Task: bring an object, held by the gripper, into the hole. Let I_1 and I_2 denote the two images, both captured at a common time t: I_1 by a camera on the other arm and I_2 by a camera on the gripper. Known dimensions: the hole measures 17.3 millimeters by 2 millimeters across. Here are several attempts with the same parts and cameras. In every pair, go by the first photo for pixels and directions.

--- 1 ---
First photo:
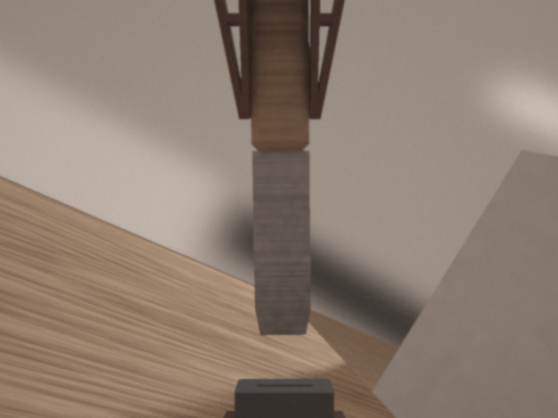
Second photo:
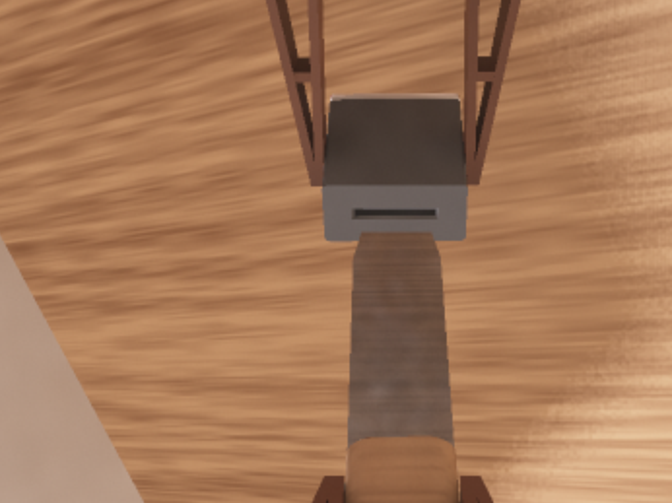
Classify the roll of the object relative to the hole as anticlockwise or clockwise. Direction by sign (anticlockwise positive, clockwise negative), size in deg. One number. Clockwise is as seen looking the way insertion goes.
0
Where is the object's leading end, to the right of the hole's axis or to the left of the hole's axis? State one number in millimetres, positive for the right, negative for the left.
-0.4
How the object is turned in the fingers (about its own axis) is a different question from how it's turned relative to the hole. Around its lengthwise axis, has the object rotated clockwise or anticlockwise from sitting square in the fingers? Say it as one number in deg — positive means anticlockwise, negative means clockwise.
0
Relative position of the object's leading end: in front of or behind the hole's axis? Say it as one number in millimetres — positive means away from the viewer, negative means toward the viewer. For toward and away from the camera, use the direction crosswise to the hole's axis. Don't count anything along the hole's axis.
-9.8
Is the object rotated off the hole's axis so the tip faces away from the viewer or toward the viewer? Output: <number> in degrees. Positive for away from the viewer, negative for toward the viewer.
1
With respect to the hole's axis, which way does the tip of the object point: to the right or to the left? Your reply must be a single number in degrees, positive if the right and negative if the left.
1
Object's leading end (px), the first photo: (283, 334)

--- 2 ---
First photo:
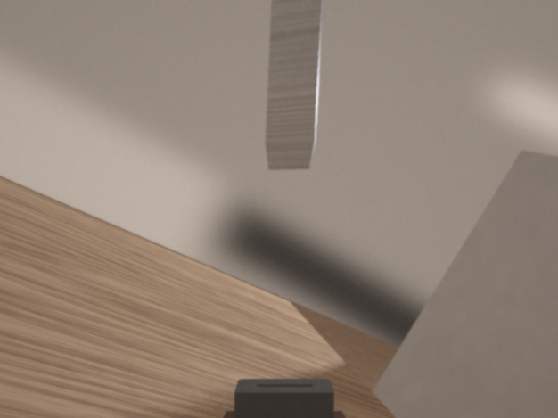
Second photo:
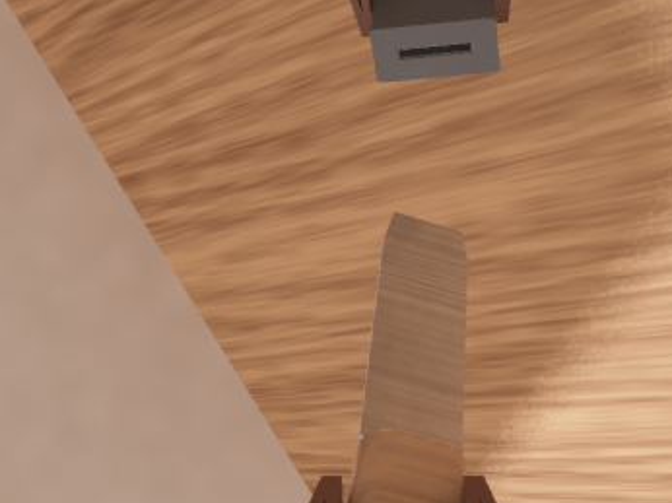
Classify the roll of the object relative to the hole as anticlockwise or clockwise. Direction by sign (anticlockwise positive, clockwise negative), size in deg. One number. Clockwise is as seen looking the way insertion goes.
-25
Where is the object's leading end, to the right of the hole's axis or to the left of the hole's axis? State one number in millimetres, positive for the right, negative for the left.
1.4
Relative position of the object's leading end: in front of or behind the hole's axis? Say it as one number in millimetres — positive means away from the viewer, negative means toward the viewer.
-2.5
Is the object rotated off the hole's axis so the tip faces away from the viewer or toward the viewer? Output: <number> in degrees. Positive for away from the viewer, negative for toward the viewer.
0
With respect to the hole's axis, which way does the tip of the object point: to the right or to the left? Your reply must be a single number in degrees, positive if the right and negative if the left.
-3
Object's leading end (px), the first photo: (288, 169)

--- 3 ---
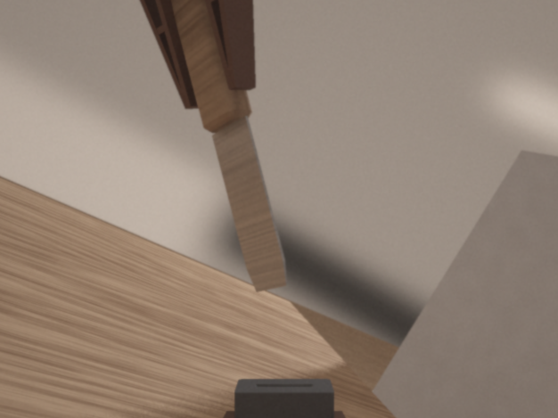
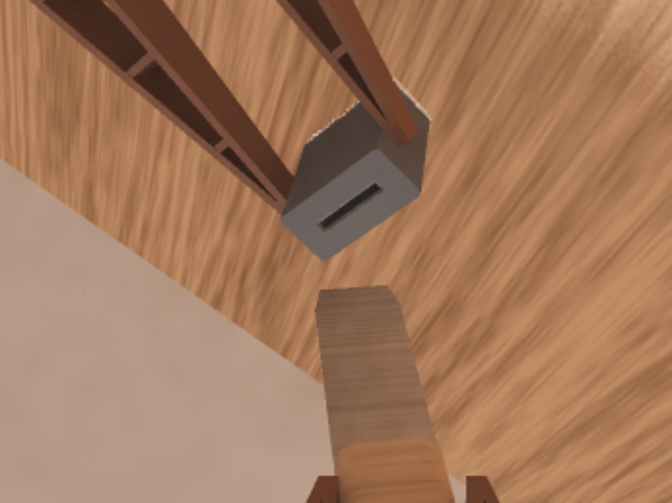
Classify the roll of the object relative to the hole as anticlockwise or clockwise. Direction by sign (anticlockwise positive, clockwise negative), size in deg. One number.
-41
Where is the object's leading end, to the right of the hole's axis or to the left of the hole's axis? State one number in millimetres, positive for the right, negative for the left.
-4.0
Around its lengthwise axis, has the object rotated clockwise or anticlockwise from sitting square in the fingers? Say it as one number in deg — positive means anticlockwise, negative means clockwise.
0
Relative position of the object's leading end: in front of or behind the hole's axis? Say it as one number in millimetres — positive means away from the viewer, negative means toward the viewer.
2.6
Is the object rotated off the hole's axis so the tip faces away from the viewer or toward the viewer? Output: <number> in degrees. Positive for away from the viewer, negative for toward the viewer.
-3
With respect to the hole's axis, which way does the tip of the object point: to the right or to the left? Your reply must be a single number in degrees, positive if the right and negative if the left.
14
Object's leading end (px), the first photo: (271, 289)

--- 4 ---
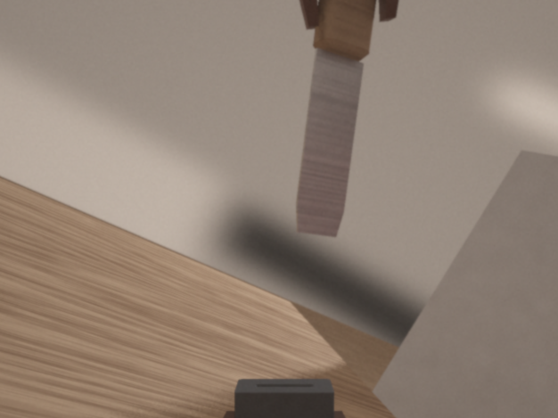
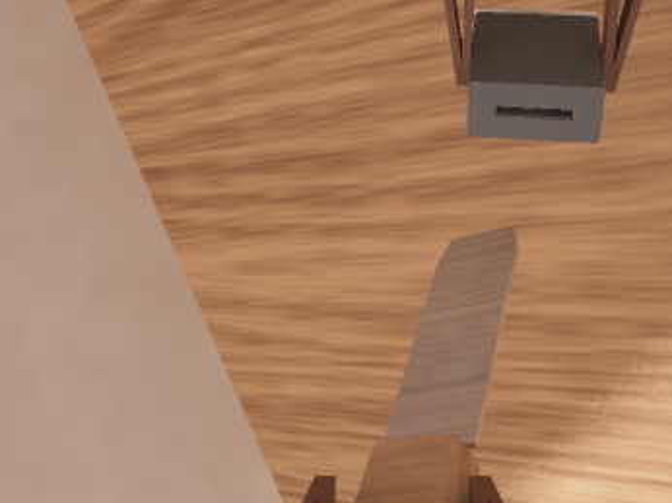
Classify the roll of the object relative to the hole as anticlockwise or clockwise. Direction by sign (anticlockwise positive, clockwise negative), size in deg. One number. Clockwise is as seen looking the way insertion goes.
26
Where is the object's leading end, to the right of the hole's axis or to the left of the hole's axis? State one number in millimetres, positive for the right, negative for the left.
10.0
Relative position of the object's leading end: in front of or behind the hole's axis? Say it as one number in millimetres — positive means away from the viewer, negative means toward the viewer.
-3.0
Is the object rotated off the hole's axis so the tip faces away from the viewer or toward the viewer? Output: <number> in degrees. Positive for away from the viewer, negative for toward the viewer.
0
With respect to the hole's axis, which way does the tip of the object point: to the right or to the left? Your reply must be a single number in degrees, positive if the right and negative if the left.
-7
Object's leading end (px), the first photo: (316, 234)

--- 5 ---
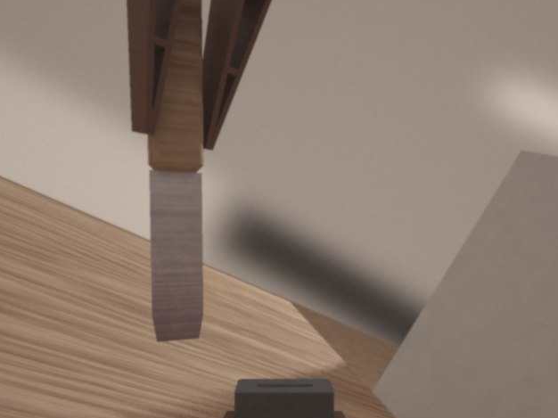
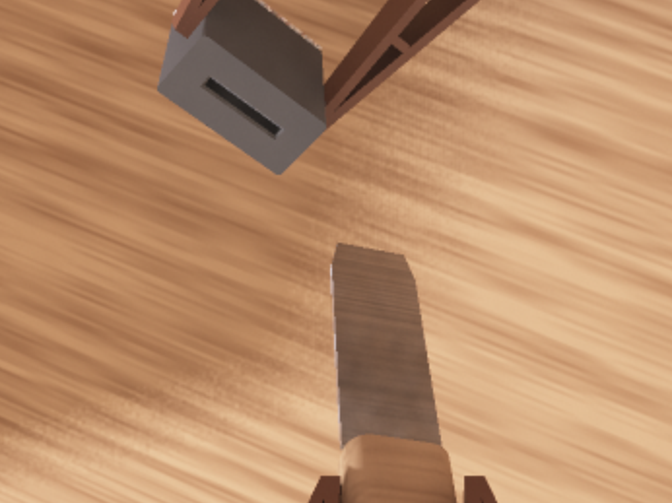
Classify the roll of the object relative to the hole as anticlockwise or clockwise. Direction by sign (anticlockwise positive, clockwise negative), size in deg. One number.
27
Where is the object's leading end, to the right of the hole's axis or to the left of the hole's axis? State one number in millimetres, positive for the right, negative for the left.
-33.5
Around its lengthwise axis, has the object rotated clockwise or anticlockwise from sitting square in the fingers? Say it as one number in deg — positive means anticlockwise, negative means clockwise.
-17
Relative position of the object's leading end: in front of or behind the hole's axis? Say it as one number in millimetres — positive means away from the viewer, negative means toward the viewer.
5.9
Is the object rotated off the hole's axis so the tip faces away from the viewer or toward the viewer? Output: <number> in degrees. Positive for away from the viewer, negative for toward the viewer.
0
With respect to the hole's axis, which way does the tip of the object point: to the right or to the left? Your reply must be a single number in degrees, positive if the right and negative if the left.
0
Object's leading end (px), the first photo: (178, 340)
